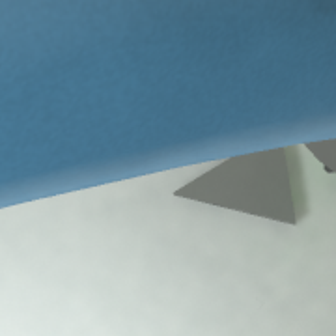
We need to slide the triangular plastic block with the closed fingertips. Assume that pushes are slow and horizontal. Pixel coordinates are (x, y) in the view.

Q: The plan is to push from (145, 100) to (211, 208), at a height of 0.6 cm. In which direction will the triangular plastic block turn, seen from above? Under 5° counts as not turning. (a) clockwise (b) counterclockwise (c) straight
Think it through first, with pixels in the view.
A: In the view, it goes mostly down.
The center of mass is at (249, 182).
The push's line passes left of the center of mass.
Pushing down, left of the center of mass, turns it counterclockwise.
Answer: b
